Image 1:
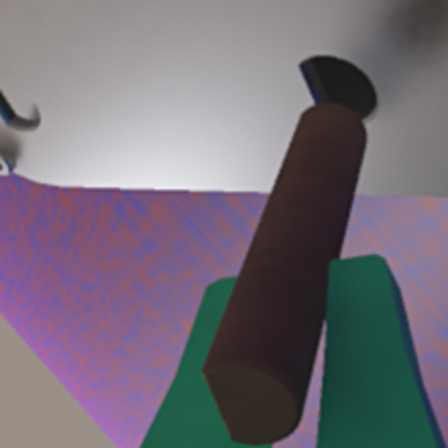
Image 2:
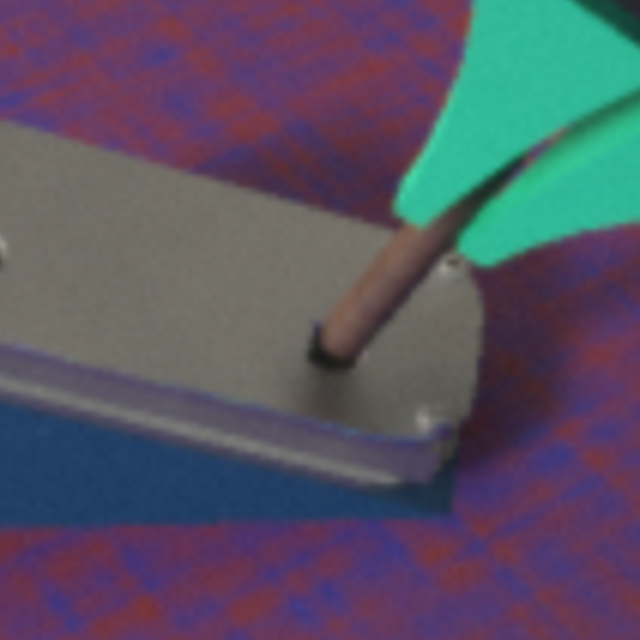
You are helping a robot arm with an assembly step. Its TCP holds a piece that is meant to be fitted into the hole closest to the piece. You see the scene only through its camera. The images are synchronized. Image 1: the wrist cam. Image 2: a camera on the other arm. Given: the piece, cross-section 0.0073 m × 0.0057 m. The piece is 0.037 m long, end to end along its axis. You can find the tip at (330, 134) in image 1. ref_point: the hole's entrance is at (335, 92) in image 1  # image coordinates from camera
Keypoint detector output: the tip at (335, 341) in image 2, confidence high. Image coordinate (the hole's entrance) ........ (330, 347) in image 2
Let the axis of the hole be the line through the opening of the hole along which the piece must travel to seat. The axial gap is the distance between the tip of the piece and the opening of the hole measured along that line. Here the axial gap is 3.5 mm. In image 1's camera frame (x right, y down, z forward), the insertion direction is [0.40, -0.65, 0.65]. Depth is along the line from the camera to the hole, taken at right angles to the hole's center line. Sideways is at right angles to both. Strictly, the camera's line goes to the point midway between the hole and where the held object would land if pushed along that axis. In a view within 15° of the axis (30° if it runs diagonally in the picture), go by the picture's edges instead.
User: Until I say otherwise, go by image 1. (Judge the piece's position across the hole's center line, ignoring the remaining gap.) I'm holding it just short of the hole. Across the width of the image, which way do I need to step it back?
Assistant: To the left.
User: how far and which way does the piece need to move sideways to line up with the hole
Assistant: 2 mm left
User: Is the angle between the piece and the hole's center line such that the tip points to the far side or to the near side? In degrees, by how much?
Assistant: 20.6° to the far side
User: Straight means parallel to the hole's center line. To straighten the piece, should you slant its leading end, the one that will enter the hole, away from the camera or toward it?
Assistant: toward
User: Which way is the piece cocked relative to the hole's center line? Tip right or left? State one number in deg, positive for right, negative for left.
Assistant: -6.0
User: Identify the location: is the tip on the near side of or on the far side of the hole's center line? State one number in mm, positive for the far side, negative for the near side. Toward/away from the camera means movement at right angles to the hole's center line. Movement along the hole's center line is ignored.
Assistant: 2
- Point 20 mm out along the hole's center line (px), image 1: (246, 238)
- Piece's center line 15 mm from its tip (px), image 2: (403, 260)
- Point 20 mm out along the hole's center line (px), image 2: (372, 237)
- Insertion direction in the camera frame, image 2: [-0.38, 0.74, 0.56]
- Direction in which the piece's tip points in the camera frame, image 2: [-0.64, 0.71, 0.29]
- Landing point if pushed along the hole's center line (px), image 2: (328, 359)
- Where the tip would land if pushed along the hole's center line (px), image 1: (344, 111)
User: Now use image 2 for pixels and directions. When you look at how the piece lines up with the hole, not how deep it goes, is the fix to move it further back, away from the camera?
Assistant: Yes
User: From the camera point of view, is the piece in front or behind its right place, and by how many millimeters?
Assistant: In front, 2 mm
